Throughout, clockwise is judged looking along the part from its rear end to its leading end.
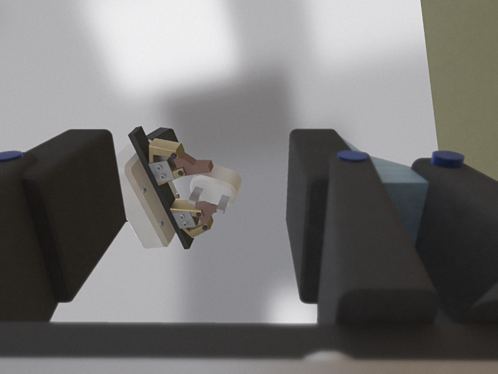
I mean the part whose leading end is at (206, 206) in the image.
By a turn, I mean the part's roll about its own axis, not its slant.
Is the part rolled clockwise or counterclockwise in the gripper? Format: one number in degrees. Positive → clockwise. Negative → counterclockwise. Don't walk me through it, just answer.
-30
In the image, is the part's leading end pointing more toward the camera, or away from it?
toward
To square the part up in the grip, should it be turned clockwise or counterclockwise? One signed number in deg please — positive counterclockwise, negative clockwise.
-30
